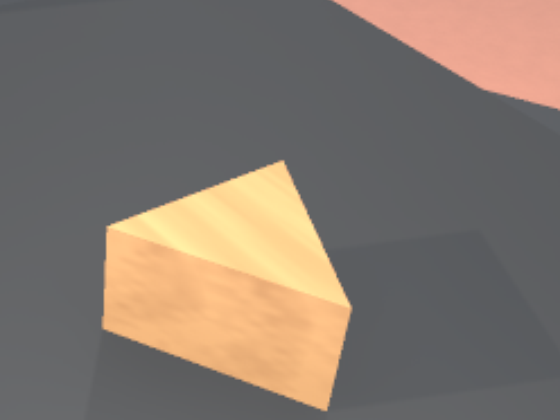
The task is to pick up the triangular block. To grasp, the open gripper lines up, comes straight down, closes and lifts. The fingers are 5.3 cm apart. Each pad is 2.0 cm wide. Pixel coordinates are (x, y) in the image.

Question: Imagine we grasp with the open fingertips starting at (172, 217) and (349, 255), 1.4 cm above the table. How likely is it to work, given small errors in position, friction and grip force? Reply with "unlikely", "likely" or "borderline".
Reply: borderline
